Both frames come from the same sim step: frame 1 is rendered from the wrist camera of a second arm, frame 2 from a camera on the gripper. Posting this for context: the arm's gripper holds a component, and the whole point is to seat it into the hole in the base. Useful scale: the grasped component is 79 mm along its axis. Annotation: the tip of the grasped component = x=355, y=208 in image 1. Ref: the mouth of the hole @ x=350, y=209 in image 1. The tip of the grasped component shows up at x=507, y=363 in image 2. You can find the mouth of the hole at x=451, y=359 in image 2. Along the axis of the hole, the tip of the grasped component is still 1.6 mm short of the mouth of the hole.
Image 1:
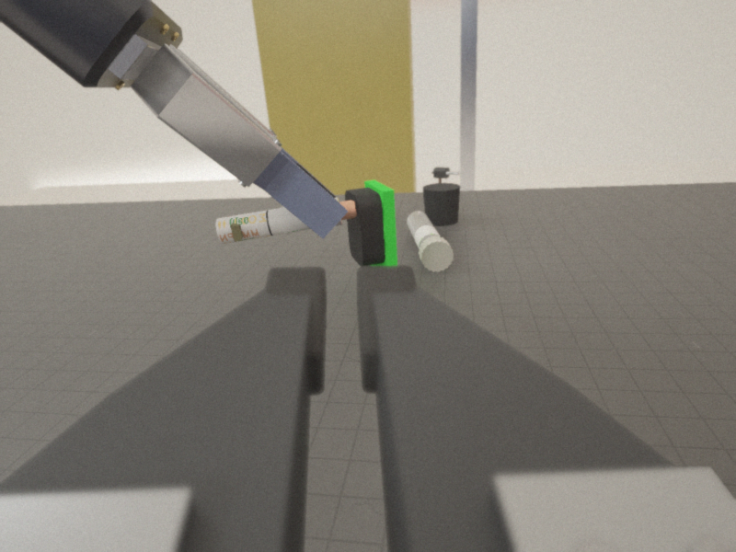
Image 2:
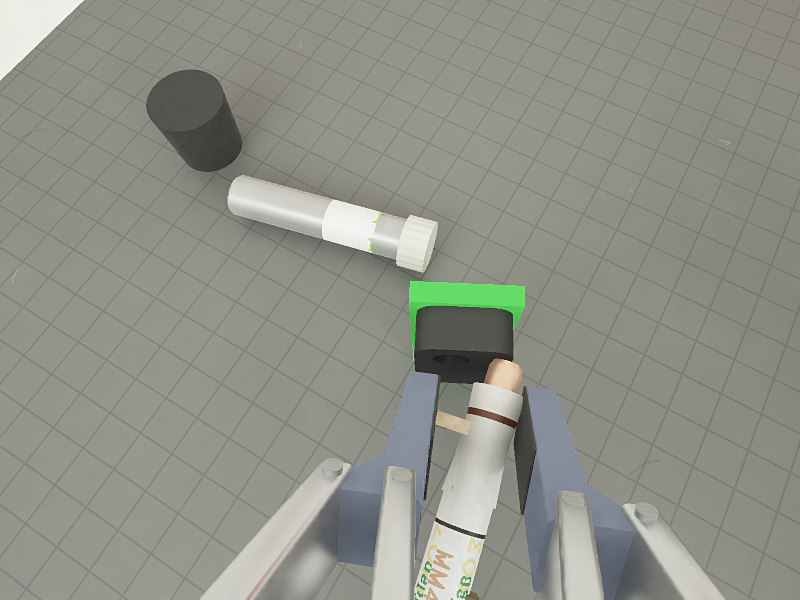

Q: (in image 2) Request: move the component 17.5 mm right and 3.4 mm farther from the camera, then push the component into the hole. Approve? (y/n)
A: No. That move goes the wrong way. Tilt the component's rear end 16 deg right and 4 deg closer to the camera, pivoting on its leading end. Shift the component 17.5 mm left and 3.4 mm farther from the camera. Then guide it straight in.
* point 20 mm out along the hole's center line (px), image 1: x=318, y=214
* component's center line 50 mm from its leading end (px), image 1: x=270, y=223
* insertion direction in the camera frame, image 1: [0.95, -0.18, 0.26]
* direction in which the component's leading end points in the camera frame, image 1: [0.99, -0.16, -0.02]
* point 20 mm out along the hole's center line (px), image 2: x=449, y=423
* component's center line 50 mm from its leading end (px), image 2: x=459, y=528
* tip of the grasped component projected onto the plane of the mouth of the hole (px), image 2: x=507, y=358
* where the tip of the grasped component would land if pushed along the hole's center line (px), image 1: x=358, y=208
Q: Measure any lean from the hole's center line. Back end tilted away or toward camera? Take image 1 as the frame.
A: away
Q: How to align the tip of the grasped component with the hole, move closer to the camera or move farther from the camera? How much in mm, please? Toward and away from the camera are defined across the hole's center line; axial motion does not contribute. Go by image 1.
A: farther, 17.8 mm
